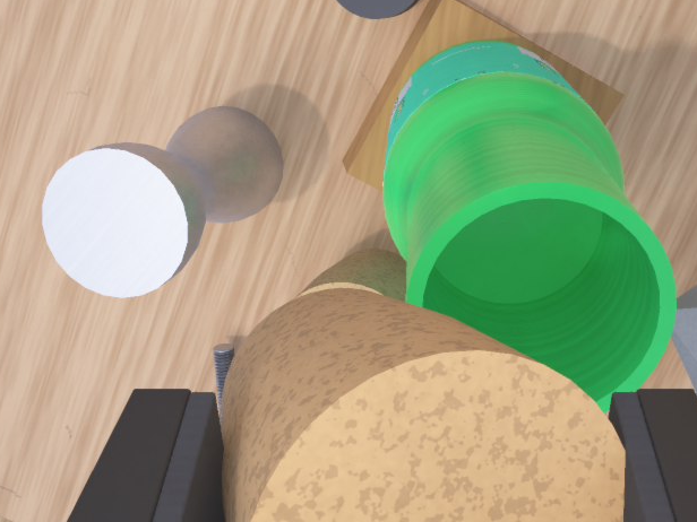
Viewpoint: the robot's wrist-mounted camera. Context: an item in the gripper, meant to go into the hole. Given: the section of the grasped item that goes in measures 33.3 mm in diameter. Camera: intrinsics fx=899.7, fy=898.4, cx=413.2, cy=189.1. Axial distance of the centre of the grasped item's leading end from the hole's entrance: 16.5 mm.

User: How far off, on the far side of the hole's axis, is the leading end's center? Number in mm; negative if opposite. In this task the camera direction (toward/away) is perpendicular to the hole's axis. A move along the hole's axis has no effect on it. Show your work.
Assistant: Leading end at (336, 399), hole at (540, 311)
Gap along the axis ≈ 16.5 mm
Pushed straight in, it lands at (346, 339)
Its miss has a component of 15.1 px to the far side
Scale that way ≈ 6.44 px/mm
Offset = 15.1 / 6.44 = 2.3 mm
Final answer: 2.3
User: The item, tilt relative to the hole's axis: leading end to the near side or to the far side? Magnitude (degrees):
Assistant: far side, 9°
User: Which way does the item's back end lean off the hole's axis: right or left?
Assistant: right
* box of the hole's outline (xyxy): [423, 199, 659, 415]
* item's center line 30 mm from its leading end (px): (414, 505)
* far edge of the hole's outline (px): (544, 415)
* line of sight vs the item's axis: 24°
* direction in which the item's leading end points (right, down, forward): [-0.32, -0.11, 0.94]
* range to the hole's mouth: 12.9 cm
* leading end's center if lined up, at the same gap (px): (559, 367)
